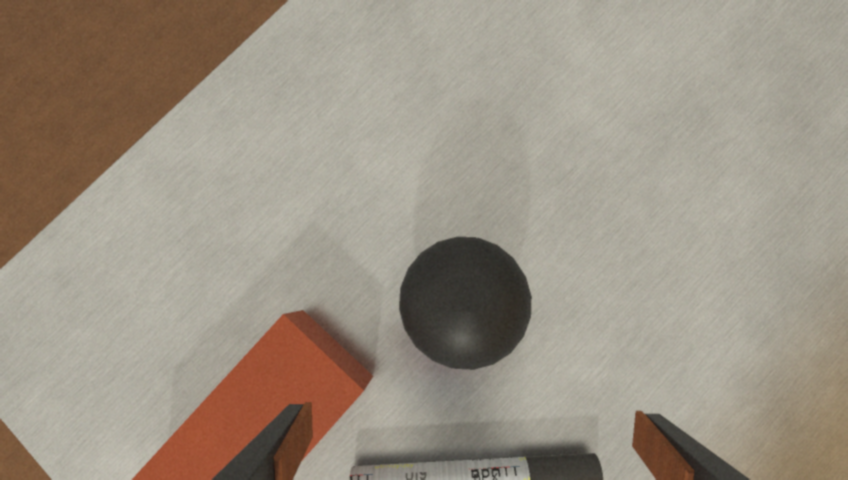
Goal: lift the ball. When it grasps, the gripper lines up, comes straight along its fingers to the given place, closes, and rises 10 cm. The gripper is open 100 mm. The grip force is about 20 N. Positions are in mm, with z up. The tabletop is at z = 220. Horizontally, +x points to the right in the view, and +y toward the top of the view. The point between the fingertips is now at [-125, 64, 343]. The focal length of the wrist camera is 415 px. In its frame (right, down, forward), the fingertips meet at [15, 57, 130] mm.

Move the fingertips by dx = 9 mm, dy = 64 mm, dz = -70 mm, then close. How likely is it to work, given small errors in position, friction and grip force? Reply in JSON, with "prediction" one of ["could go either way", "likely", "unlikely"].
{"prediction": "unlikely"}

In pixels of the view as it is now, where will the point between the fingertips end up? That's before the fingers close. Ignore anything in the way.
[474, 242]

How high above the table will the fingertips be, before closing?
52 mm
